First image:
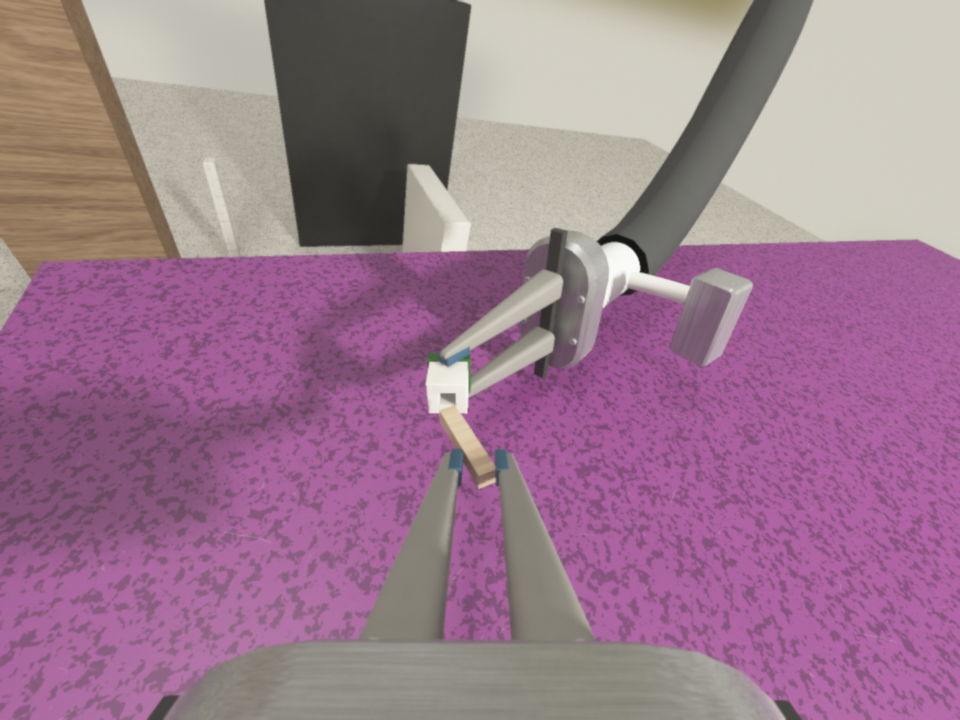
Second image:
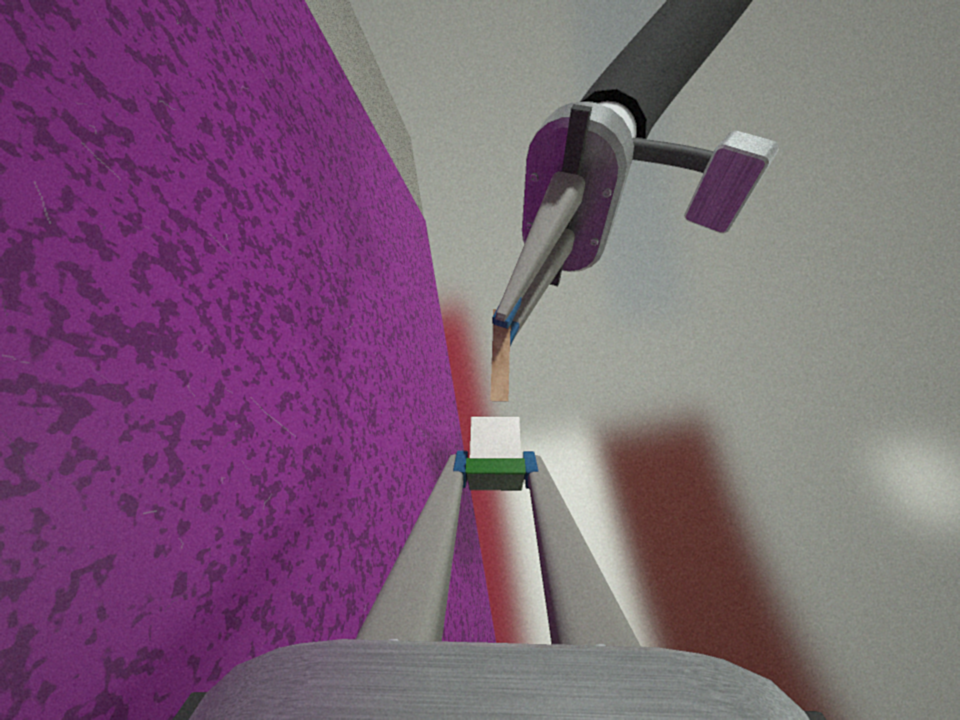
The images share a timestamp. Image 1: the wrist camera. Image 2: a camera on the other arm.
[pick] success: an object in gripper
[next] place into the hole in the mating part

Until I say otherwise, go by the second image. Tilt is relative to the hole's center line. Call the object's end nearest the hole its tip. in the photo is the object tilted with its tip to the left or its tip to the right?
left
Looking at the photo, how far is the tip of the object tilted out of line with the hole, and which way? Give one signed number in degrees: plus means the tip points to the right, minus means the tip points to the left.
-2°
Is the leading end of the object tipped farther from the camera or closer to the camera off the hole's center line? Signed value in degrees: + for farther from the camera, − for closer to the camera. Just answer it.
27
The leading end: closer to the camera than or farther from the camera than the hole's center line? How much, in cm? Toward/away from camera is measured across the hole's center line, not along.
Closer, 0.12 cm
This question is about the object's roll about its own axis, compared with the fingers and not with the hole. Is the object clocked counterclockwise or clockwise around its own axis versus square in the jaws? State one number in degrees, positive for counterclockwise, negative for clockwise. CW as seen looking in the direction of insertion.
-1
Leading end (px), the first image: [447, 413]
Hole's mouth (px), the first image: [447, 399]
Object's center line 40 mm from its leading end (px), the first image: [483, 472]
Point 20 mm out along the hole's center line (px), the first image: [444, 427]
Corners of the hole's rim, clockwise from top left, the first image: [437, 393], [455, 393], [456, 406], [438, 405]
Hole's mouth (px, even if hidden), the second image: [495, 426]
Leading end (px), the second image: [499, 401]
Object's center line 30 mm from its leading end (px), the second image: [501, 338]
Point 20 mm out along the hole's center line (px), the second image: [495, 388]
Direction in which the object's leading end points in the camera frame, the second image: [-0.03, 0.99, -0.13]
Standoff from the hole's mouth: 1.25 cm
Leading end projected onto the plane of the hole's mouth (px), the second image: [499, 425]
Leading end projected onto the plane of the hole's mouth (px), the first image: [449, 396]
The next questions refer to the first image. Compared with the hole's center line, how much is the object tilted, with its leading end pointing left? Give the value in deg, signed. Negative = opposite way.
26
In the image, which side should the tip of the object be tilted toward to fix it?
Right
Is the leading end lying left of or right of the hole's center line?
Right
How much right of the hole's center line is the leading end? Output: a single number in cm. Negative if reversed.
0.09
